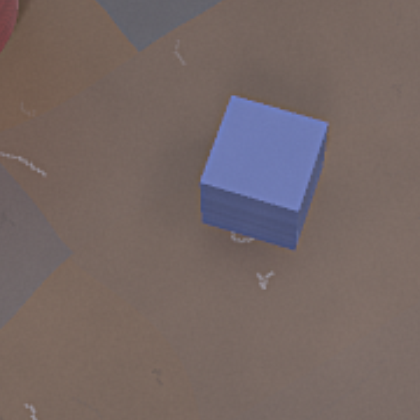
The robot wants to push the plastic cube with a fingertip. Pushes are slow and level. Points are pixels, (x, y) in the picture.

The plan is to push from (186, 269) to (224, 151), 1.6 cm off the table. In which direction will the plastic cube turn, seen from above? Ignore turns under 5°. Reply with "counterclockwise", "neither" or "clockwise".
clockwise
